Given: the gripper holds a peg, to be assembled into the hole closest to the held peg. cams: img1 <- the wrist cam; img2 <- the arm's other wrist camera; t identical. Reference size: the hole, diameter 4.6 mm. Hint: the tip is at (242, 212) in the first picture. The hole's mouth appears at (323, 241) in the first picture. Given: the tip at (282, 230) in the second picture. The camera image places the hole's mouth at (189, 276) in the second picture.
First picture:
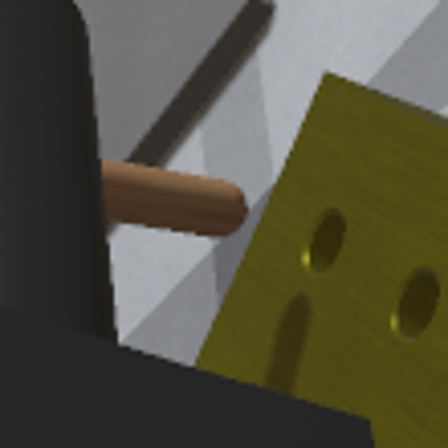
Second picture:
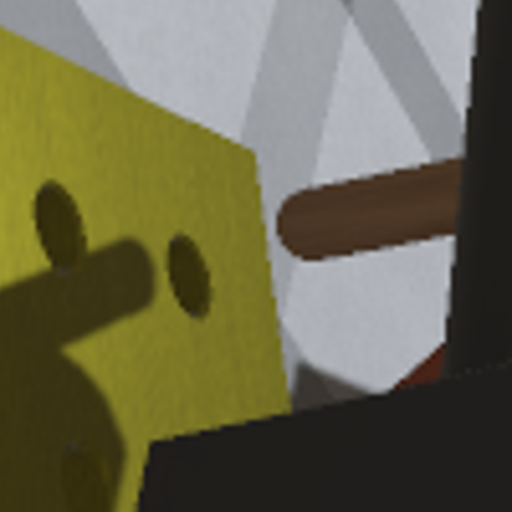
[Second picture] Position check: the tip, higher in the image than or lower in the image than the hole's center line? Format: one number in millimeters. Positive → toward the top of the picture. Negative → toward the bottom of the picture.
1.3
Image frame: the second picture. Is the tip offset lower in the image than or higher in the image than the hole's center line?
Higher
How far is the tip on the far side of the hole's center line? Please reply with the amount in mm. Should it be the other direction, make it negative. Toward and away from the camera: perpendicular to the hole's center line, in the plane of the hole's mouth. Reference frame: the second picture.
0.3
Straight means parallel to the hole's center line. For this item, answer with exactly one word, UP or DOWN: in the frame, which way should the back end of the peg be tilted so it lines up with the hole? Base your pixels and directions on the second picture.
UP
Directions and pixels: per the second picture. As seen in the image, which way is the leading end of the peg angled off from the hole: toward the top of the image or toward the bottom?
top
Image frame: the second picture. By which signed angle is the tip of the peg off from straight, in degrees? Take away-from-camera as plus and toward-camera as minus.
+9°
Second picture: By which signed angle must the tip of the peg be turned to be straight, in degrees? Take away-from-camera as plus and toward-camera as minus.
-9°
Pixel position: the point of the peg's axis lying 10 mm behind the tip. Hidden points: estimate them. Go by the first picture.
(118, 191)
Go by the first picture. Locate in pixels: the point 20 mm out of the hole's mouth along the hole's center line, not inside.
(79, 156)
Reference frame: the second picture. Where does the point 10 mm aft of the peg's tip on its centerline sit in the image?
(434, 200)
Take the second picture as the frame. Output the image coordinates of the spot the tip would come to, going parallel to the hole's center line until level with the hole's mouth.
(185, 254)
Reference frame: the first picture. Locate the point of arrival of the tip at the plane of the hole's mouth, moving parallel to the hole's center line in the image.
(315, 237)
